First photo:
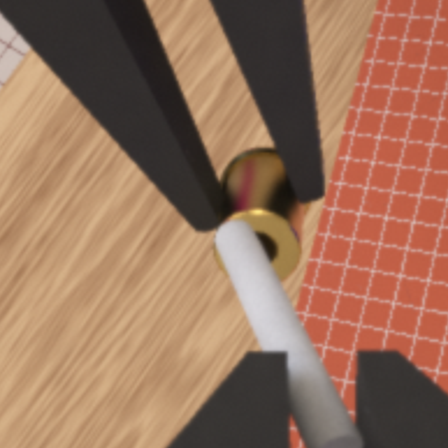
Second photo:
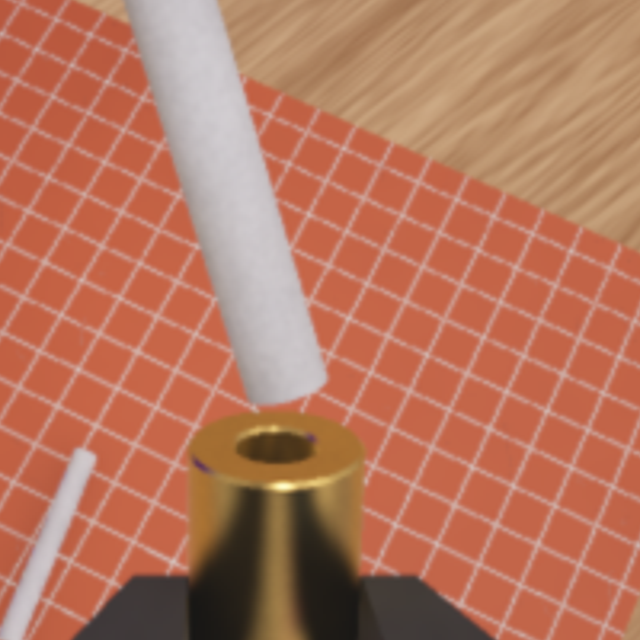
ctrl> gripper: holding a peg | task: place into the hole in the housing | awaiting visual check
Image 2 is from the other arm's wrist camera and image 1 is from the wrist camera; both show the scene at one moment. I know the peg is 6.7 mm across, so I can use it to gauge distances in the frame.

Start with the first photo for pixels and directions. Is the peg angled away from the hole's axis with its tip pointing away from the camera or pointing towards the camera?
Away

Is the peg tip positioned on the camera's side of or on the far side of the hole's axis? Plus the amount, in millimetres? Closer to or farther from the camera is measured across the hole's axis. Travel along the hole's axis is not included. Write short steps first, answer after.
The first photo: tip at (234, 238), hole at (256, 250)
The second photo: tip at (287, 388), hole at (276, 444)
Let g be the gap along the axis, d the offset away from the first photo's camera, and s the offset to the right in the first photo
s ≈ -4.1 mm
In the first photo it looks -1.6 mm out along the axis: 0.49 g + 0.87 d + 0.02 s = -1.6
In the second photo it looks 4.6 mm out along the axis: 0.91 g + 0.38 d + 0.19 s = 4.6
Solving: g = 8.7 mm, d = -6.6 mm
Answer: 6.6 mm to the camera's side

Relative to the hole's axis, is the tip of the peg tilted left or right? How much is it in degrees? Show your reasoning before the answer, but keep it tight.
Tip at (234, 238)
50 mm back along its center line: (320, 416)
If it were straight, that would be at (197, 426)
The difference has a component of 120.1 px right
At about 7.98 px/mm, that's 120.1 / 7.98 = 15.1 mm
Its back end leans asin(15.1 / 50) = 18° that way, so its tip points left
Answer: 18° left

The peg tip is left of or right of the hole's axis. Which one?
Left

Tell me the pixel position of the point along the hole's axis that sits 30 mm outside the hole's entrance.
(242, 345)

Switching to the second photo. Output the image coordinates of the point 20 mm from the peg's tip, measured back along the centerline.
(215, 152)

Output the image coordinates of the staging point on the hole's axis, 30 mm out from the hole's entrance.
(282, 107)

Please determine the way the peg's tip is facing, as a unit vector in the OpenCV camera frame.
[0.29, 0.92, 0.28]

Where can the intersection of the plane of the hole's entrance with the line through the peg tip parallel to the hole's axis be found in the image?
(285, 484)

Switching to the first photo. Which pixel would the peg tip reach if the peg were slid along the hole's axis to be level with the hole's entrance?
(239, 214)
